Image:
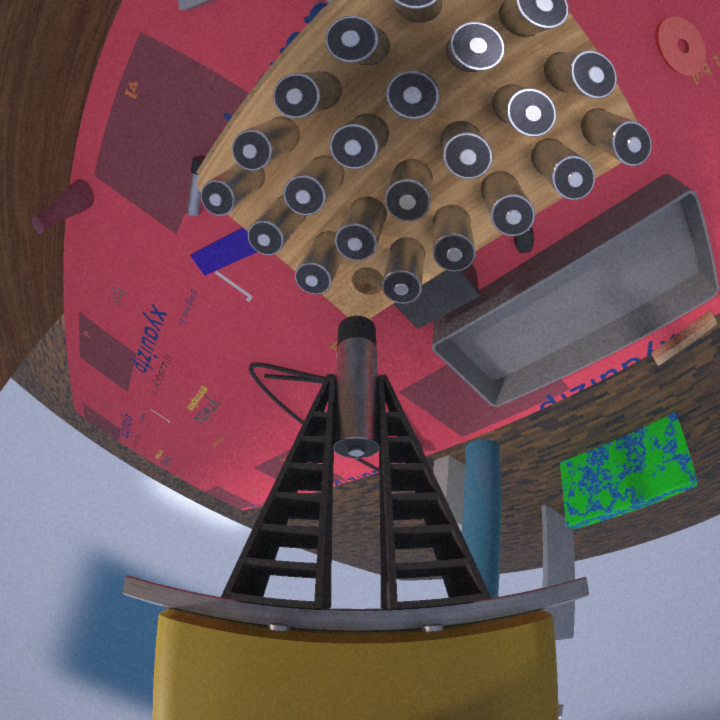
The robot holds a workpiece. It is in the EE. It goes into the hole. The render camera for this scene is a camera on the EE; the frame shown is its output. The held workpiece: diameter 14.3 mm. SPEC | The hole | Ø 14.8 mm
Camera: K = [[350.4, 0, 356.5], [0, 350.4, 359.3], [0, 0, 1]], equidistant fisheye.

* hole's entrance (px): [368, 281]
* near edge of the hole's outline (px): [372, 268]
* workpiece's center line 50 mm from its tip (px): [356, 449]
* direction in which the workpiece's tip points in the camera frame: [0.00, -0.76, 0.65]
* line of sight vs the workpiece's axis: 45 deg
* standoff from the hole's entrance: 31.6 mm
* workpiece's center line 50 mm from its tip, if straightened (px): [323, 442]
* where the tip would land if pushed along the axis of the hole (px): [370, 282]
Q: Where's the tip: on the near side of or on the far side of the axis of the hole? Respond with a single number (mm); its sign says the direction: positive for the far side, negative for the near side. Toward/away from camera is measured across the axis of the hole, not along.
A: 0.4
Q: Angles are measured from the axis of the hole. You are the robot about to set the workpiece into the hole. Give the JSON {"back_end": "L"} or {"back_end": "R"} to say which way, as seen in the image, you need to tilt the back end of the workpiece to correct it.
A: {"back_end": "L"}
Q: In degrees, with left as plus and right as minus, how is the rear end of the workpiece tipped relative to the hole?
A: -11°
